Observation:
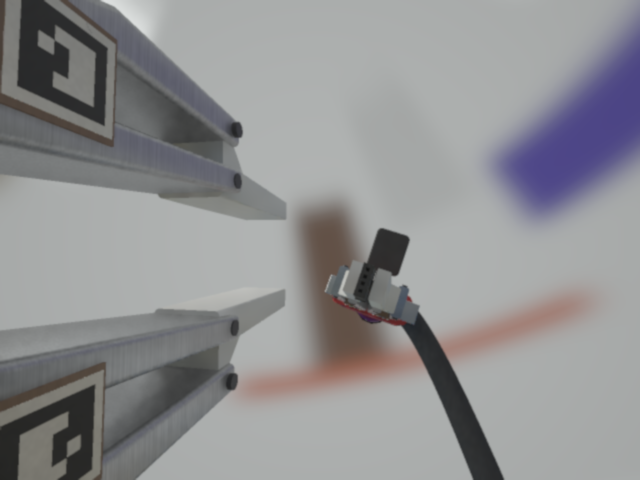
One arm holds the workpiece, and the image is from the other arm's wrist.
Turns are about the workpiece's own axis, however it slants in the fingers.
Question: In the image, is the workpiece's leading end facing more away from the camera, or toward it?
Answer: toward
